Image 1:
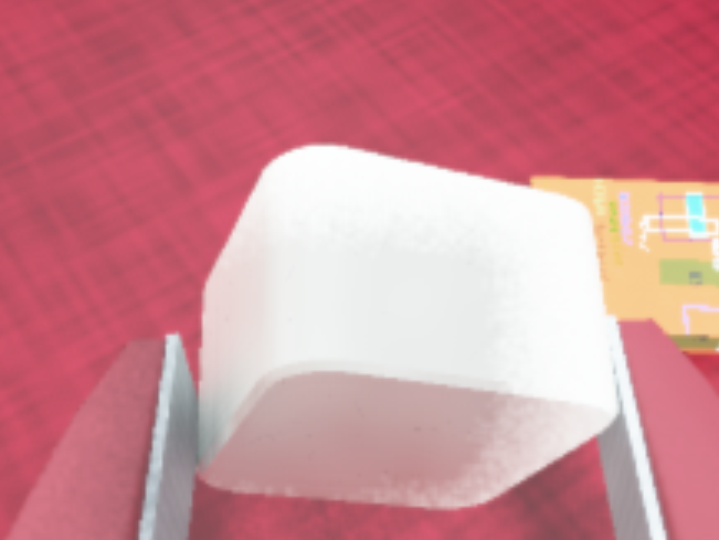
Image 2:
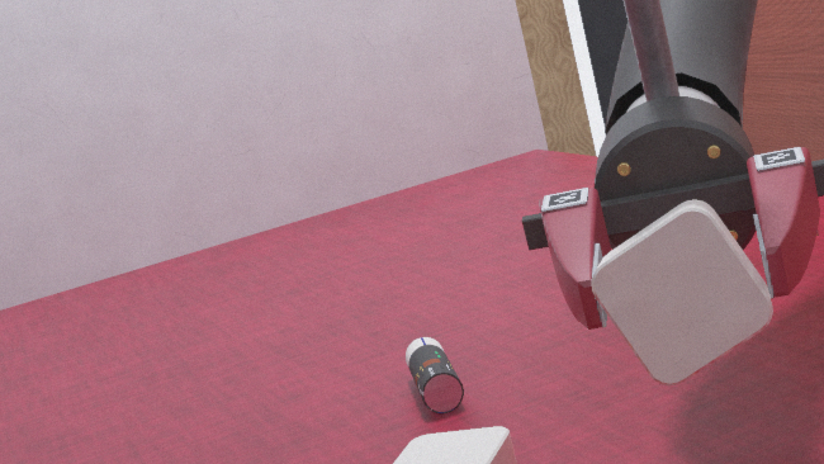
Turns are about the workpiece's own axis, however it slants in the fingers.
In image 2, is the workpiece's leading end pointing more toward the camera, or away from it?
toward
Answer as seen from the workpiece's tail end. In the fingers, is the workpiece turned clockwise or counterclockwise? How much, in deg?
24 degrees clockwise
